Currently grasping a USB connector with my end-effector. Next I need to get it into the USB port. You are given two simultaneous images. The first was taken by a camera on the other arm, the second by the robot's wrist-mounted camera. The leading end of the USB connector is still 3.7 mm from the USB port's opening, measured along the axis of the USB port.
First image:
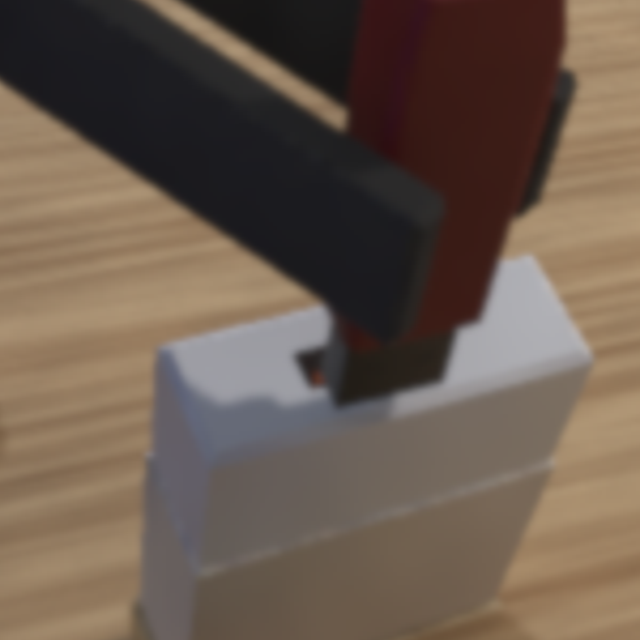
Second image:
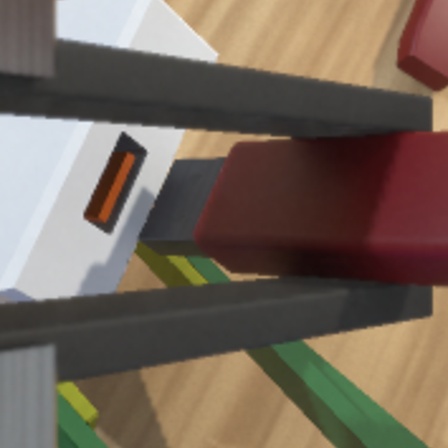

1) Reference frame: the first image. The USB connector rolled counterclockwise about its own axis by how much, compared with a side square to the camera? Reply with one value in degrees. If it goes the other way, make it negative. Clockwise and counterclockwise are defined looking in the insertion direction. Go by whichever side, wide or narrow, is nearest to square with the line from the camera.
33
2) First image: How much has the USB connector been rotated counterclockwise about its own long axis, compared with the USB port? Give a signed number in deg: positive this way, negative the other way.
-2
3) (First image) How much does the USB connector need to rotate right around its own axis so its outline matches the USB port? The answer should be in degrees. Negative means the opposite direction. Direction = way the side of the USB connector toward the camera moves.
2
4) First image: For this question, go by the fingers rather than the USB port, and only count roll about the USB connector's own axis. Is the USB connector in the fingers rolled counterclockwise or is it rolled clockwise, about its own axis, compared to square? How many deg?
Clockwise, 31°
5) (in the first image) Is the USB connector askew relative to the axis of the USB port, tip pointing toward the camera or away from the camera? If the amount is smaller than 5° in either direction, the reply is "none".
none
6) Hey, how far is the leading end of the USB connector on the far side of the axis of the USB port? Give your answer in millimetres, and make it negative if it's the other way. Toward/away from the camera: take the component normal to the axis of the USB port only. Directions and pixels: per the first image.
-4.9
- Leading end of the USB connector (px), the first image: (382, 380)
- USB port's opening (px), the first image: (356, 357)
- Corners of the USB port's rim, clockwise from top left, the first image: (290, 352), (400, 324), (420, 361), (309, 391)
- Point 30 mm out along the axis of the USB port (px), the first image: (401, 155)
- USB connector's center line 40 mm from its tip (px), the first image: (452, 83)
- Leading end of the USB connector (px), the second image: (166, 206)
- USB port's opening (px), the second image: (116, 183)
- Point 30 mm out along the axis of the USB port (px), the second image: (299, 181)
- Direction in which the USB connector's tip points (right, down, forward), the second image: [-0.80, 0.00, 0.60]
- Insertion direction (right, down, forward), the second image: [-0.81, -0.01, 0.59]
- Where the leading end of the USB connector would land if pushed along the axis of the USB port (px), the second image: (147, 206)
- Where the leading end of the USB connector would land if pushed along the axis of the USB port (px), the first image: (377, 401)
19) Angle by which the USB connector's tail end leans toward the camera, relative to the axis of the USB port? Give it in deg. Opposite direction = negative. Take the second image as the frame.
1
